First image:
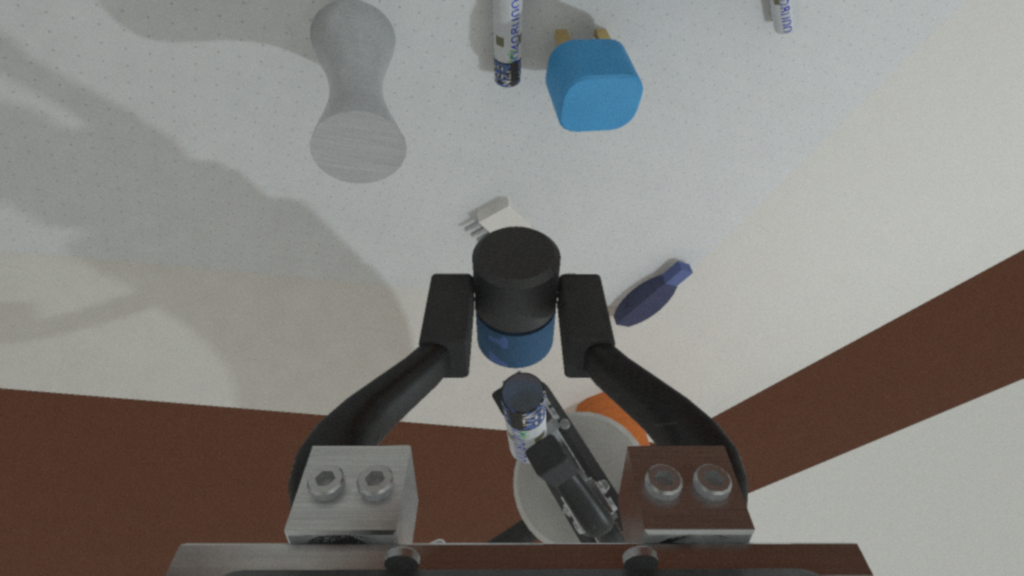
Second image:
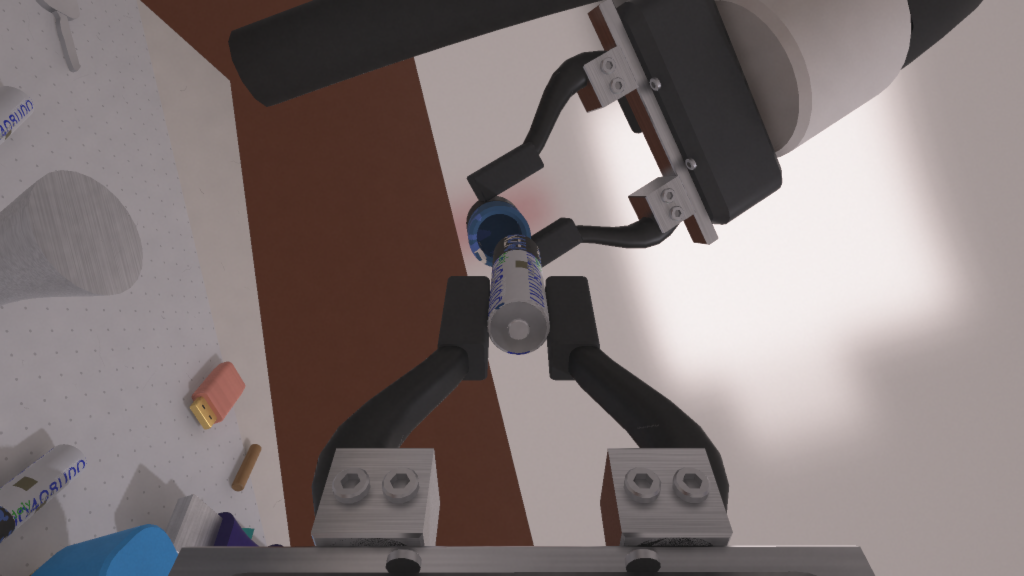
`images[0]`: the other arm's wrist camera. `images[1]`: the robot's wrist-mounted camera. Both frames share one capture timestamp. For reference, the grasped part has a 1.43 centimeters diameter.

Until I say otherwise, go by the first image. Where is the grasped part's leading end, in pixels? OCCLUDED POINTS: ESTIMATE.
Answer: (522, 392)
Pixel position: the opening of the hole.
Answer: (515, 336)
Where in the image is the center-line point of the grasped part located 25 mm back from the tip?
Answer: (525, 421)
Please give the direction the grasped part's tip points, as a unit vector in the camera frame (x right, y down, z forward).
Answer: [-0.05, -0.56, -0.82]
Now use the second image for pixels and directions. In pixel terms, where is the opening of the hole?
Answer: (499, 237)
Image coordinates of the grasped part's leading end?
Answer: (516, 256)
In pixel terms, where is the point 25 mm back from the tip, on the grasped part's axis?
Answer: (517, 286)
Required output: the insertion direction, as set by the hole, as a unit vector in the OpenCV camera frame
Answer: [-0.10, -0.25, 0.96]
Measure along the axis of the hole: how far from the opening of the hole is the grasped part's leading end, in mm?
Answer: 26 mm
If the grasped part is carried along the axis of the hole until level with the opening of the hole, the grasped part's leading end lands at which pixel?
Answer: (508, 240)
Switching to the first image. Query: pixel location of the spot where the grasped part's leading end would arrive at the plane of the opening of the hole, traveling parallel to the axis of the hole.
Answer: (524, 342)
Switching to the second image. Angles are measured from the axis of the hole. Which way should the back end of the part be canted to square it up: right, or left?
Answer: It should be canted right.
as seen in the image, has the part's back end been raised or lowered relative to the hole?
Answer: it's been lowered.
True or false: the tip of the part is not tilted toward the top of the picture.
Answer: False
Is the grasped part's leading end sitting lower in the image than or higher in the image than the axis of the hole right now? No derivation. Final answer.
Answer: Lower
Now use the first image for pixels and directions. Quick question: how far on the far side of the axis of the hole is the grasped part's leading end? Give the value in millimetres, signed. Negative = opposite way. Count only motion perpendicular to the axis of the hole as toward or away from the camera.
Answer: -2
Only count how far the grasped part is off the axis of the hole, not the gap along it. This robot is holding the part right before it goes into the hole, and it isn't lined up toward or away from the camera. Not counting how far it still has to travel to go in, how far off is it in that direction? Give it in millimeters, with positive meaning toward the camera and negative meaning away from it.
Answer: +2 mm
